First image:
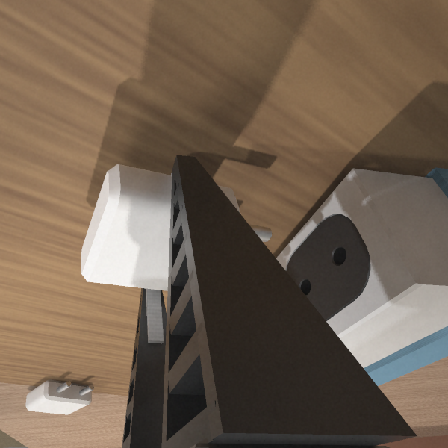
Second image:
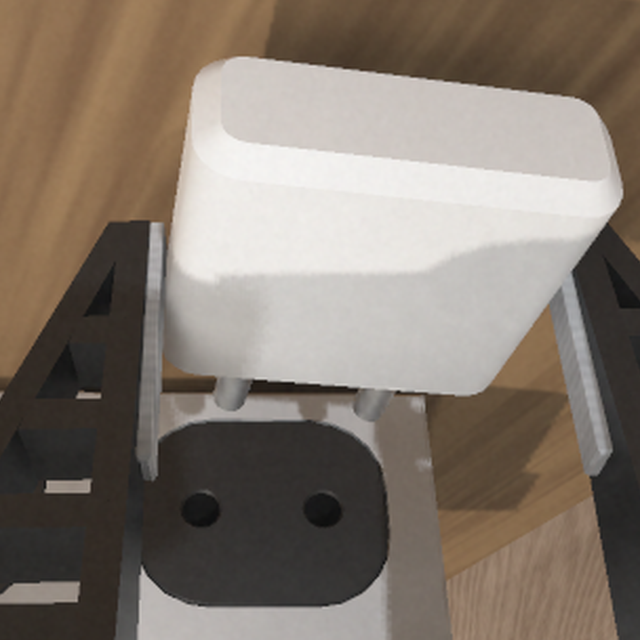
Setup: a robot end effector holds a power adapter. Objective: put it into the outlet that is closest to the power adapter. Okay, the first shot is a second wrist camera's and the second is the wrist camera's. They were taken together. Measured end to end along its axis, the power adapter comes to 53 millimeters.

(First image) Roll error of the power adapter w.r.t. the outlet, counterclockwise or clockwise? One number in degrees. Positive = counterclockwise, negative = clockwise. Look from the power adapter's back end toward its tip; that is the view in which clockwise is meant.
-1
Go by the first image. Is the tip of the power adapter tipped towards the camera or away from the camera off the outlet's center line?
away
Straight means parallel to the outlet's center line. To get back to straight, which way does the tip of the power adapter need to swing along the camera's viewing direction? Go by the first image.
Toward the camera
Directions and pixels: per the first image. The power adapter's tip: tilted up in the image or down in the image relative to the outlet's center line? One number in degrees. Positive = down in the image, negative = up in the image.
+4
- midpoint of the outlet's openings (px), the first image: (320, 272)
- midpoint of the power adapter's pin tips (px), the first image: (251, 253)
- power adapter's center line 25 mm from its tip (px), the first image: (182, 242)
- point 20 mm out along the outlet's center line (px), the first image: (268, 269)
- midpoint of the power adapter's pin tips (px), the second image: (298, 404)
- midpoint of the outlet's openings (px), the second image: (262, 508)
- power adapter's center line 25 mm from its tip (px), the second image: (343, 298)
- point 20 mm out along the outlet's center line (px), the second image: (270, 451)
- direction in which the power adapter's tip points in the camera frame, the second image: [-0.16, 0.50, 0.85]
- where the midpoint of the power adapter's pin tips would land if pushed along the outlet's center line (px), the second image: (283, 487)
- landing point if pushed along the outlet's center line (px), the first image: (323, 258)
